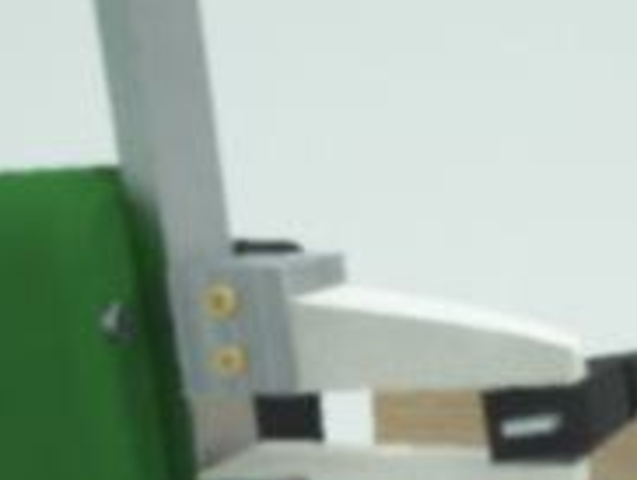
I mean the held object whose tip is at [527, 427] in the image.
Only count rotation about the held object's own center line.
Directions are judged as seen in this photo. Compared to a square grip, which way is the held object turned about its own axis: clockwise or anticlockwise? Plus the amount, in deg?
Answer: anticlockwise, 7 degrees
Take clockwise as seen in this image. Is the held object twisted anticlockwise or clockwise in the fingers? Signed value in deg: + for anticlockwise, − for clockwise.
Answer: 7
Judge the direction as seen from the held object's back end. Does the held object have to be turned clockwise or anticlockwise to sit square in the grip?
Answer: anticlockwise
